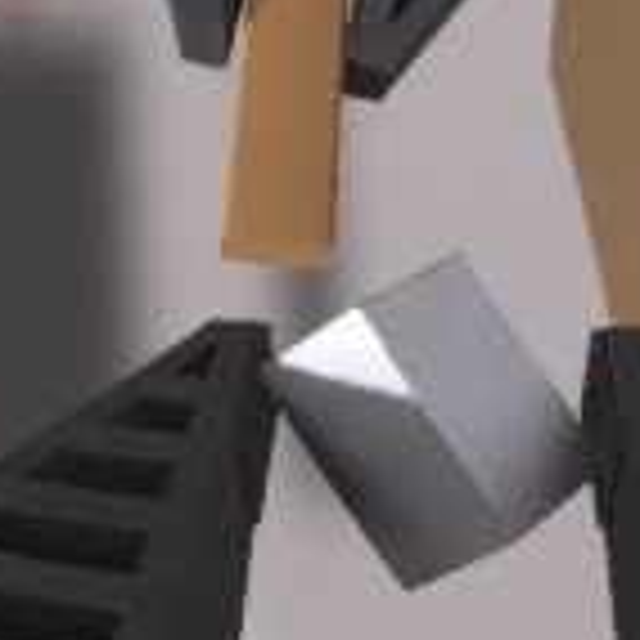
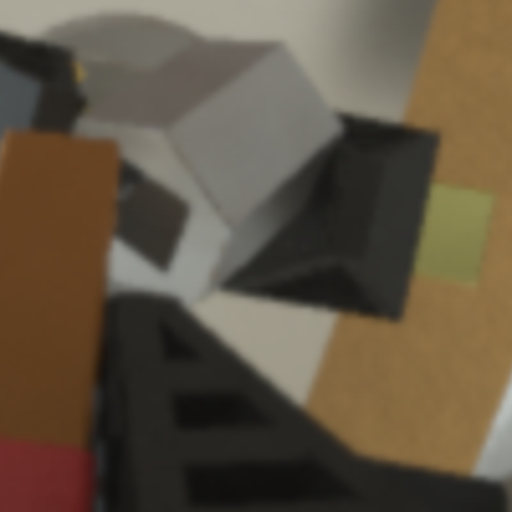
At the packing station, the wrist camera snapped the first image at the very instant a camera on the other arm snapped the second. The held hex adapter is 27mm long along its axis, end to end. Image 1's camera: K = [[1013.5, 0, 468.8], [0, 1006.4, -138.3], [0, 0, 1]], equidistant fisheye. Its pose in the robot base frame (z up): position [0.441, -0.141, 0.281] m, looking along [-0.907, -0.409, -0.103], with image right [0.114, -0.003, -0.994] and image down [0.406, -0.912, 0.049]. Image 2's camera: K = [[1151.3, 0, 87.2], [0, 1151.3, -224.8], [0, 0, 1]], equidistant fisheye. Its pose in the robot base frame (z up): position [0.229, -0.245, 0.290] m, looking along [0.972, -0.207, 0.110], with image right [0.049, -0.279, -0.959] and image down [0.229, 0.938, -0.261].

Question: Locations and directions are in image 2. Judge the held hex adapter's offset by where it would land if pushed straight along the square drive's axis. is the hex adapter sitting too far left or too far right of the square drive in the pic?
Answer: too far right
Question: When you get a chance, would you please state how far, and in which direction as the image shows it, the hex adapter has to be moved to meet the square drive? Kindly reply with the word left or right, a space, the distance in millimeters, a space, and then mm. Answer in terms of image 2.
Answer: left 9.4 mm
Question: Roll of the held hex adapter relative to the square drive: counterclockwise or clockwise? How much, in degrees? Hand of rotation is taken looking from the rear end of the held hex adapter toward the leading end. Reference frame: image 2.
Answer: Counterclockwise, 10°
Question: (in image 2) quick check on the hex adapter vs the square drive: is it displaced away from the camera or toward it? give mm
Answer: away from the camera, 10.2 mm
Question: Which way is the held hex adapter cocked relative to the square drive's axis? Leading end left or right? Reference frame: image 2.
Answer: Left
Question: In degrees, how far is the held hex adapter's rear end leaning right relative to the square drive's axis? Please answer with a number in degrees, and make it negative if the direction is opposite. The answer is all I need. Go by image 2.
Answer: 34
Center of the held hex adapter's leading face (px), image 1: [360, 315]
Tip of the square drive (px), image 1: [275, 253]
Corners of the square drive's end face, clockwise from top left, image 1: [220, 235], [334, 246], [324, 269], [221, 259]
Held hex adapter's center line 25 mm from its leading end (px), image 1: [492, 507]
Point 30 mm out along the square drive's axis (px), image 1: [261, 506]
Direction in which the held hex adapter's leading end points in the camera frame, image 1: [-0.55, -0.75, 0.37]
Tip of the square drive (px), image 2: [60, 180]
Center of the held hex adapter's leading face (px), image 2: [137, 212]
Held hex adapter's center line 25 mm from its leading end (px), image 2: [248, 124]
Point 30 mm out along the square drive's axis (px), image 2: [84, 44]
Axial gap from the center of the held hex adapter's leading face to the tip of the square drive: 8.5 mm
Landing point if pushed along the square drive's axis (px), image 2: [134, 257]
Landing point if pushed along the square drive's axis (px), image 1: [362, 239]
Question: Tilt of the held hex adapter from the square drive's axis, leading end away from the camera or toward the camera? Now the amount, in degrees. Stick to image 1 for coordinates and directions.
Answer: Toward, 3°
